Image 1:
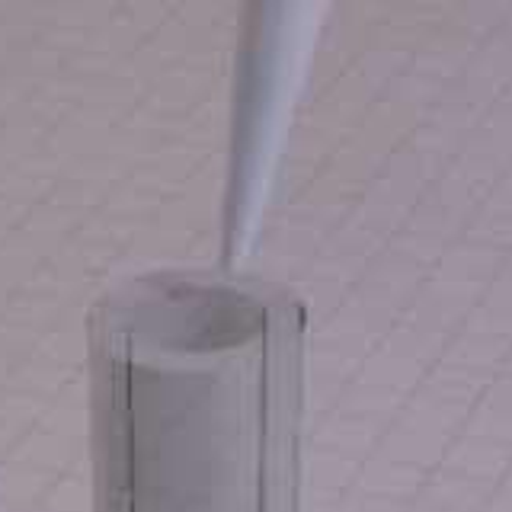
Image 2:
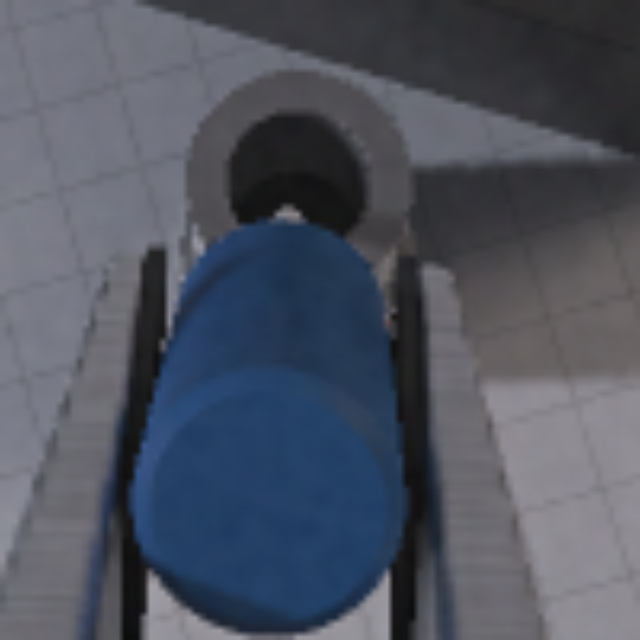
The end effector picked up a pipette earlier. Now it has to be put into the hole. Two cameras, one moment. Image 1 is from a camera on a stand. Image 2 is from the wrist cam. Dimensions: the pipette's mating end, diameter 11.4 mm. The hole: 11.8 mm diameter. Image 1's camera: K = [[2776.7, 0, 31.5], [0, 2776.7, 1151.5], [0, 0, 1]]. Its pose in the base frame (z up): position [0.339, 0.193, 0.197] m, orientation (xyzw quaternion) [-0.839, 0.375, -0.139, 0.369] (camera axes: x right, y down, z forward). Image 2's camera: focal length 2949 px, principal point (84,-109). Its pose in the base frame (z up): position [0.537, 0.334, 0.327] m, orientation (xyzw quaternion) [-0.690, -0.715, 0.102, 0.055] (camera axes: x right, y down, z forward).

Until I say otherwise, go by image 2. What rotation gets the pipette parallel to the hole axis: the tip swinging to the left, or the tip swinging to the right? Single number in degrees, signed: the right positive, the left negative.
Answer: -1
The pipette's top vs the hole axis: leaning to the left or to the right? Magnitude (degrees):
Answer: 1 degree left
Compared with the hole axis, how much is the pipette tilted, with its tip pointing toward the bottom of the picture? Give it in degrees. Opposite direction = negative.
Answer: -16
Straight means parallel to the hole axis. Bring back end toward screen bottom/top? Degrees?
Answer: Toward screen top, 16°
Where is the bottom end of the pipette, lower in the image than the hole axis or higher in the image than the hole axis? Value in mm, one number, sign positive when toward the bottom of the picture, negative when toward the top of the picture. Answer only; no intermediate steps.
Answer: 3.6
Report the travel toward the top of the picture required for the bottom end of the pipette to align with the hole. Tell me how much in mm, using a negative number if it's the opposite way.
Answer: 3.6
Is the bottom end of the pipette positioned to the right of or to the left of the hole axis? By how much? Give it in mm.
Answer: 0.9 mm left
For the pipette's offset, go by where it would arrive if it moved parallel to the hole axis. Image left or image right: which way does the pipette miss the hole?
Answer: Image left
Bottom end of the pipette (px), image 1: (231,268)
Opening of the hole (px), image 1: (196,318)
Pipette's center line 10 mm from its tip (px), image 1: (254,146)
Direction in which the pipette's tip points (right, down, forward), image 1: [-0.16, 0.84, 0.52]
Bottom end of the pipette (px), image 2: (288,222)
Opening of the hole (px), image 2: (298,182)
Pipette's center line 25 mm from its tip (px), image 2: (284,281)
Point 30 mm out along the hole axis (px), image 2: (302,129)
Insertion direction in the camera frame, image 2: [0.06, 0.22, 0.97]
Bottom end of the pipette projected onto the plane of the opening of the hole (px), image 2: (288,226)
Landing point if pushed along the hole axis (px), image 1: (231,304)
